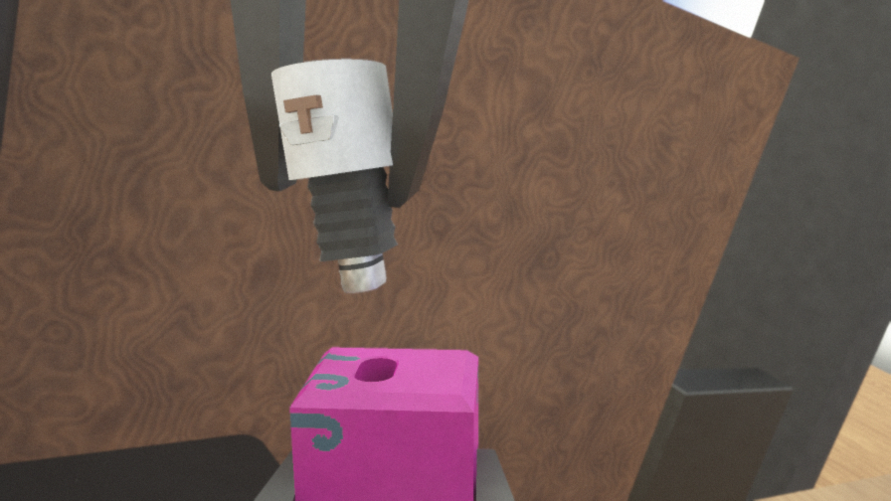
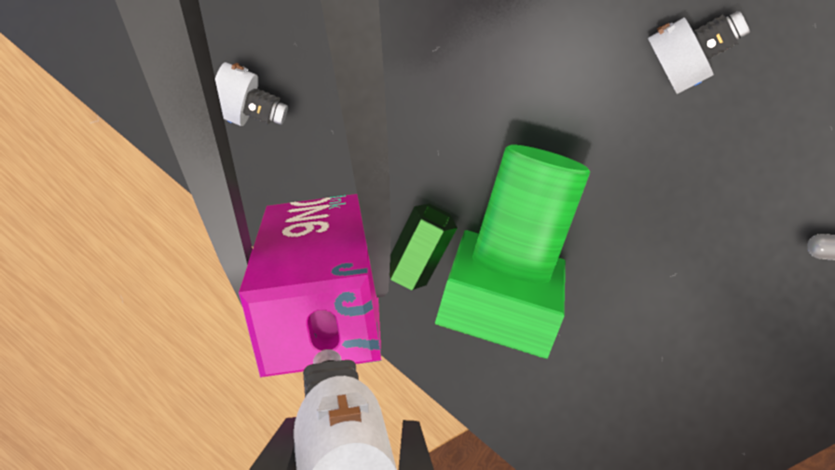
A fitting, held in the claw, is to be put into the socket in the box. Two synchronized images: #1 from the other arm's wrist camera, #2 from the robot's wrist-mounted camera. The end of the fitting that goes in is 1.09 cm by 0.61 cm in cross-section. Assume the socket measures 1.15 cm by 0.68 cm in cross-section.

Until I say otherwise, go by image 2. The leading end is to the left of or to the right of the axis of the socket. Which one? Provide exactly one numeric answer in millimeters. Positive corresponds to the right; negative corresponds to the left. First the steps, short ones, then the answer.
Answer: Leading end at (327, 368), socket at (323, 331)
Gap along the axis ≈ 15.0 mm
Pushed straight in, it lands at (330, 331)
Its miss has a component of 6.4 px to the right
Scale that way ≈ 4.25 px/mm
Offset = 6.4 / 4.25 = 1.5 mm
So: +1.5
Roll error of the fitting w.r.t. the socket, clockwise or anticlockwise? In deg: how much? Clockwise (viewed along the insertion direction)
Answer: clockwise, 7°
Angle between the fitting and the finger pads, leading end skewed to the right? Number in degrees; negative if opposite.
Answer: -15
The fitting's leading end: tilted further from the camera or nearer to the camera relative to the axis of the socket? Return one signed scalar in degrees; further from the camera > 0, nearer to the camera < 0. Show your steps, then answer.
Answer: Leading end at (327, 368)
20 mm back along its center line: (339, 434)
If it were straight, that would be at (323, 429)
The difference has a component of 4.7 px further from the camera
At about 4.16 px/mm, that's 4.7 / 4.16 = 1.1 mm
Its tail end leans asin(1.1 / 20) = 3° that way, so its leading end points nearer to the camera
So: -3
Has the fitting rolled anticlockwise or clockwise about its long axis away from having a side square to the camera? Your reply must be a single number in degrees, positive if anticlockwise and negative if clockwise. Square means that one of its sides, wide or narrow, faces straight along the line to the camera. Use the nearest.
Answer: -6
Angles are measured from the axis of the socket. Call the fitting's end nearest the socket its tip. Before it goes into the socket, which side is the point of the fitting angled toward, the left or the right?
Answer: It's angled toward the left.
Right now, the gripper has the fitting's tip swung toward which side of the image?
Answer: Left
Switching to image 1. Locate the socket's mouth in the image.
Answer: (376, 368)
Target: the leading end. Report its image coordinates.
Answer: (365, 286)
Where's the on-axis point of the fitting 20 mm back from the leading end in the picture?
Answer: (347, 172)
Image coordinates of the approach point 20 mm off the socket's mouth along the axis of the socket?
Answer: (372, 259)
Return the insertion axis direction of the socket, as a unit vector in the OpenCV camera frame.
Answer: [0.01, 0.97, 0.23]
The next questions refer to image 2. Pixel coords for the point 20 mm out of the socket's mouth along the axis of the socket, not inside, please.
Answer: (319, 382)
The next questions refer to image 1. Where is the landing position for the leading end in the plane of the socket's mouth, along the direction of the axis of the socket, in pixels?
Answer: (368, 367)
